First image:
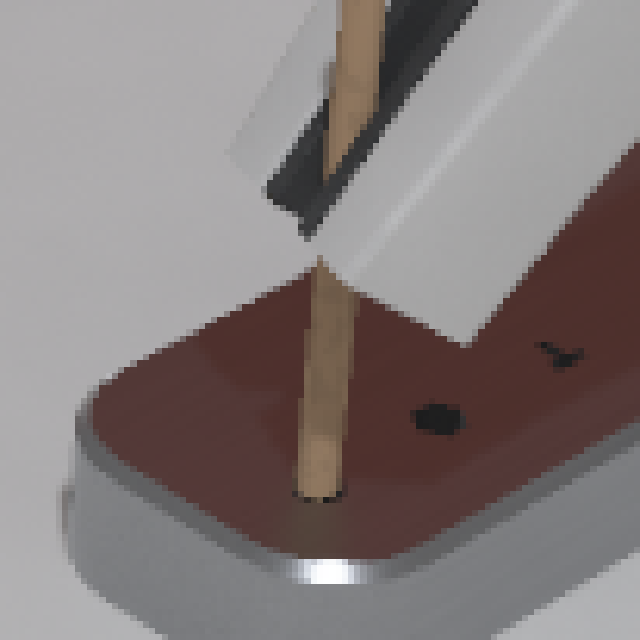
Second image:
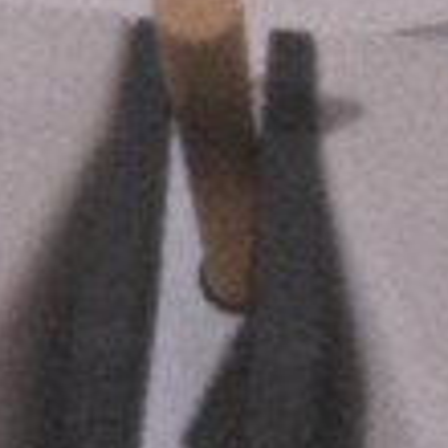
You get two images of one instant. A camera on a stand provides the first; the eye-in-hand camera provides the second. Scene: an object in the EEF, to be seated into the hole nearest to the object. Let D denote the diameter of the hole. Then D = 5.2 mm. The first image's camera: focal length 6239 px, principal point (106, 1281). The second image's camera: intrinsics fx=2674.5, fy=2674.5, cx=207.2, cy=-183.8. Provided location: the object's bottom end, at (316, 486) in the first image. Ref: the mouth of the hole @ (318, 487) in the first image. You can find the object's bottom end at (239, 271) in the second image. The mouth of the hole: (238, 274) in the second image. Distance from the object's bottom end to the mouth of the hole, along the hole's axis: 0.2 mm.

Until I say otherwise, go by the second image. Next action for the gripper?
It's lined up and straight, so guide it straight in.
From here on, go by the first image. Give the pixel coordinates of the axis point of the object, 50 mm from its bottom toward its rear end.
(361, 13)
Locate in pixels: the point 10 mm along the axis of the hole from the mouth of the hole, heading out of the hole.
(327, 397)
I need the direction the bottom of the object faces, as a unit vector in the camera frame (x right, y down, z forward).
[-0.06, 0.74, 0.67]
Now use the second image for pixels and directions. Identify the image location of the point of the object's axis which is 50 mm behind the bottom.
(198, 14)
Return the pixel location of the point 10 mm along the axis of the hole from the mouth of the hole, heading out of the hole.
(231, 235)
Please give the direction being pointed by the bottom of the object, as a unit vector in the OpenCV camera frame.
[0.05, 0.39, 0.92]
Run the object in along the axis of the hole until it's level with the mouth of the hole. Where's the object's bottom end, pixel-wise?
(239, 271)
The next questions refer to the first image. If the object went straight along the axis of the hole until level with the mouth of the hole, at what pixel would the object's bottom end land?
(316, 487)
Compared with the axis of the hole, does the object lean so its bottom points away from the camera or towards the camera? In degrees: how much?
Towards, 0.4°
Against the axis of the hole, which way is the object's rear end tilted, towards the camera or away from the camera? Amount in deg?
Away, 0.4°
